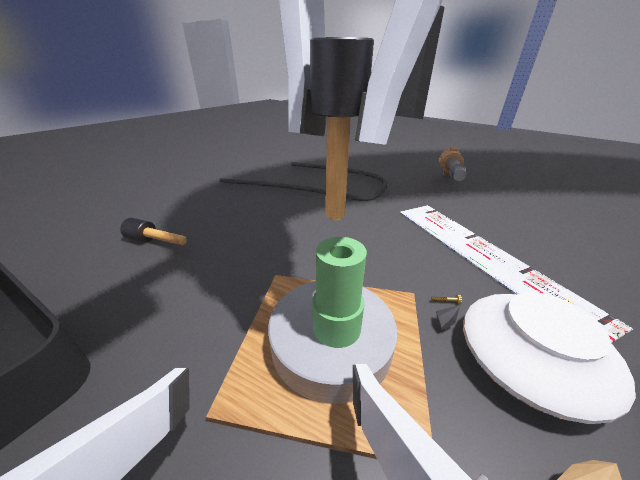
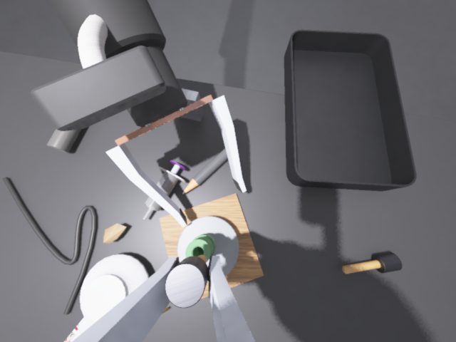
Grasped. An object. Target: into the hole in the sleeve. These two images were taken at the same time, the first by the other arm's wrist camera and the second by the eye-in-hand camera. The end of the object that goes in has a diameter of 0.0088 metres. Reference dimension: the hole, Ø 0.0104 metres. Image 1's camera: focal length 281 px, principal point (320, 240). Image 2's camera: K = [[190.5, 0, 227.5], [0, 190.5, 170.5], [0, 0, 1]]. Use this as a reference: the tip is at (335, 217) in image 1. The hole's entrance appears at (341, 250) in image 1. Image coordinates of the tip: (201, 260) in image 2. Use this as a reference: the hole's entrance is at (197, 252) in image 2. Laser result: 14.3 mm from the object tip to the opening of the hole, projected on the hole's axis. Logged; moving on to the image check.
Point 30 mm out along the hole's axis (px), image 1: (344, 190)
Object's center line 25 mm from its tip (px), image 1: (337, 162)
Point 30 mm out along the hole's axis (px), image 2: (192, 258)
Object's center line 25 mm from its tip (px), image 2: (197, 266)
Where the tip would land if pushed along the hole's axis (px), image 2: (203, 257)
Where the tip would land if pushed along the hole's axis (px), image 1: (334, 243)

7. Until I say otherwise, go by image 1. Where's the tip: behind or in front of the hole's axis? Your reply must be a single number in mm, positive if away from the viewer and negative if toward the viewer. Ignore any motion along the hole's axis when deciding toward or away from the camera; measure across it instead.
+5.7

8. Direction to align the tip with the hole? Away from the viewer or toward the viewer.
Toward

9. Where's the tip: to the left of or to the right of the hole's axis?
Left

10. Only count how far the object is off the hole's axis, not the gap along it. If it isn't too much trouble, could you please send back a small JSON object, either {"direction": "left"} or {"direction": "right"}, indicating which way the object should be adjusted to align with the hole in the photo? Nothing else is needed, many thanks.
{"direction": "right"}

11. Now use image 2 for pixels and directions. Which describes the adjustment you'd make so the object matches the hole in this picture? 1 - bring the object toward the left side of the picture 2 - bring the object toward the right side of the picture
1

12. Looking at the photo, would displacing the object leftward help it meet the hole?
Yes
